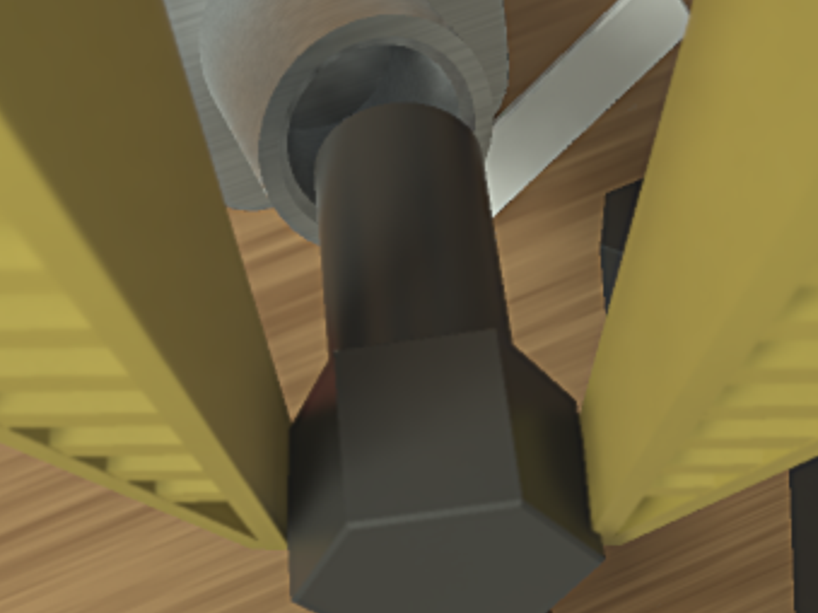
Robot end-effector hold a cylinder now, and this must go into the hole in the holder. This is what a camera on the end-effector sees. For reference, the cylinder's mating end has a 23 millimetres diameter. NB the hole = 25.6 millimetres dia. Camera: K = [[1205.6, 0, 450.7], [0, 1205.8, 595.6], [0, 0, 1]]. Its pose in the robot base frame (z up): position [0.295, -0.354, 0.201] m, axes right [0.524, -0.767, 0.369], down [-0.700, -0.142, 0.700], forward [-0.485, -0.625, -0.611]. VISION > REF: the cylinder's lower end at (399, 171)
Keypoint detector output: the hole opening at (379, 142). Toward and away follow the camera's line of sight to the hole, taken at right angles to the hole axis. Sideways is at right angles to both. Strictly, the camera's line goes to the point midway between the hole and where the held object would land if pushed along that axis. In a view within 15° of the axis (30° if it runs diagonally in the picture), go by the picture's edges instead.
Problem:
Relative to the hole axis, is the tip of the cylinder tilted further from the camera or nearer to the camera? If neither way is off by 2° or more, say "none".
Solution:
nearer
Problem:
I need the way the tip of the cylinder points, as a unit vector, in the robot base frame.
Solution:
[0.35, -0.07, -0.93]
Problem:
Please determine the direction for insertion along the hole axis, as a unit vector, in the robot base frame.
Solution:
[0.00, 0.00, -1.00]
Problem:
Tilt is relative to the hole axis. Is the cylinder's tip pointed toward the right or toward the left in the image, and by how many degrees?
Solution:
Toward the right, 20°
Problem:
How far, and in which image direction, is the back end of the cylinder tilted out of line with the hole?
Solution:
20° to the left
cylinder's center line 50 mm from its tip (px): (436, 485)
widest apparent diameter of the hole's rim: 187 px
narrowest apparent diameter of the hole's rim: 161 px
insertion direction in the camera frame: [-0.37, -0.70, 0.61]
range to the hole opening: 18.0 cm
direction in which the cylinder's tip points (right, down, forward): [-0.11, -0.89, 0.44]
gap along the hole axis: 0.0082 m
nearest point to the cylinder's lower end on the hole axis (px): (399, 170)
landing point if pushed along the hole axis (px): (379, 143)
